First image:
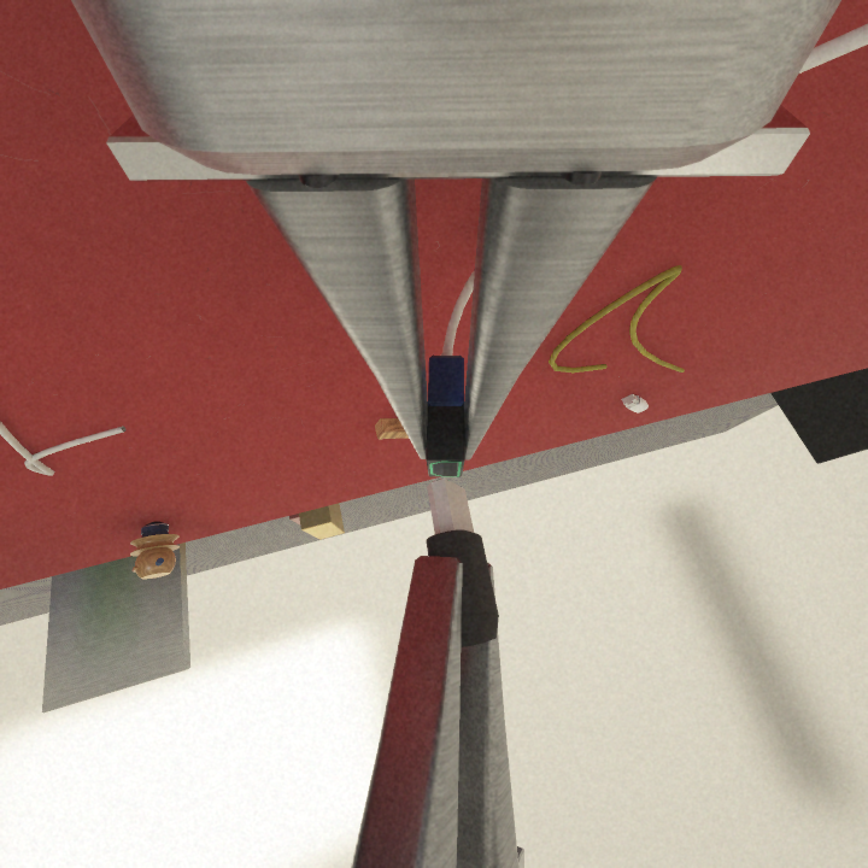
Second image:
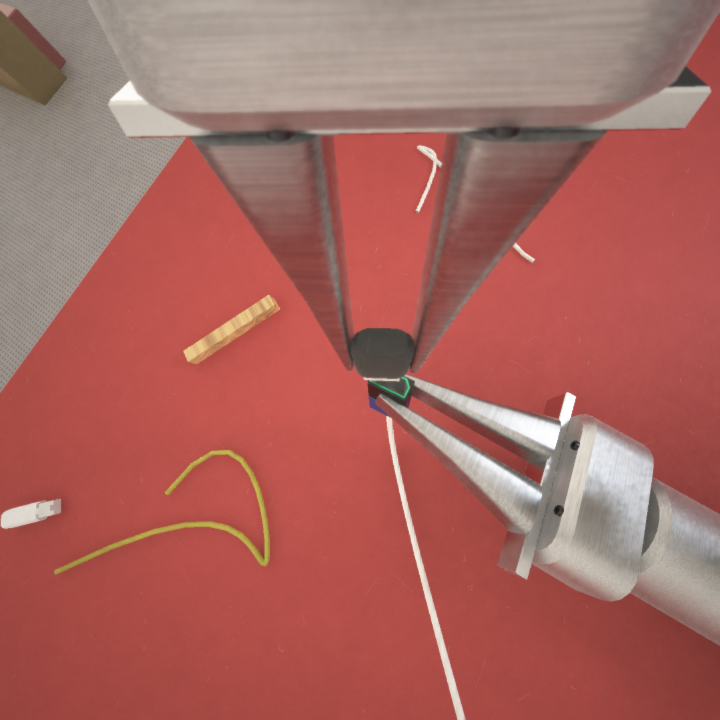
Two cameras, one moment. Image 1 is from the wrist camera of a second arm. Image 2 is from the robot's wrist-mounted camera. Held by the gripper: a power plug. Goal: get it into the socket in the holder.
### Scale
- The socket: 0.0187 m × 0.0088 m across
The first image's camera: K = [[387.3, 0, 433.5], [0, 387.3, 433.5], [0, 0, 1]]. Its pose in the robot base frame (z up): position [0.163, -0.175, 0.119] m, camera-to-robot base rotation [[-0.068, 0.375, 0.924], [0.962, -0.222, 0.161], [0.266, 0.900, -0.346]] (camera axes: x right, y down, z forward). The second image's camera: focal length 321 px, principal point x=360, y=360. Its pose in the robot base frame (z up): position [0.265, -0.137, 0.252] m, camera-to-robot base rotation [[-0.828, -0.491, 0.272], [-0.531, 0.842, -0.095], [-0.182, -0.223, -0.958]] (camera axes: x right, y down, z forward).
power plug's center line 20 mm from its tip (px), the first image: x=455, y=543
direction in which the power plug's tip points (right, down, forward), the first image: [-0.17, -0.89, 0.43]
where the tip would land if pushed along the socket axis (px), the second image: x=381, y=377
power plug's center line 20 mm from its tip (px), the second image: x=381, y=362
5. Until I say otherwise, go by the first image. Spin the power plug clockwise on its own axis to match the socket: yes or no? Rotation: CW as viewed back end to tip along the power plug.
yes
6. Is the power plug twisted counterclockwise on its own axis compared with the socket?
yes
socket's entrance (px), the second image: x=391, y=381
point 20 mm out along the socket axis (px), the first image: x=444, y=528
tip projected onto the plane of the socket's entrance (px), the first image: x=445, y=473
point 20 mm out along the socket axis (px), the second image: x=392, y=364
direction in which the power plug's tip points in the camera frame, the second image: [0.06, 0.27, 0.96]
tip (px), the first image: x=444, y=486
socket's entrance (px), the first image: x=445, y=469
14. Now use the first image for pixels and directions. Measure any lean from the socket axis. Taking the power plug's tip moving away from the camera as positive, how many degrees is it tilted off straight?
5°
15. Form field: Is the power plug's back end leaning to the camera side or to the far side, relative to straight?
The back end leans 5° to the camera side.
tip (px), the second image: x=381, y=373
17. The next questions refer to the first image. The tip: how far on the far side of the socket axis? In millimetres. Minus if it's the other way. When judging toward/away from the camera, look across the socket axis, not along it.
5.5
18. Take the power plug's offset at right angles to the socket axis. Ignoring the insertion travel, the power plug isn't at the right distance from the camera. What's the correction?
Bring it closer to the camera.
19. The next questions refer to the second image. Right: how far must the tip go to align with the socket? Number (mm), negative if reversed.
5.0
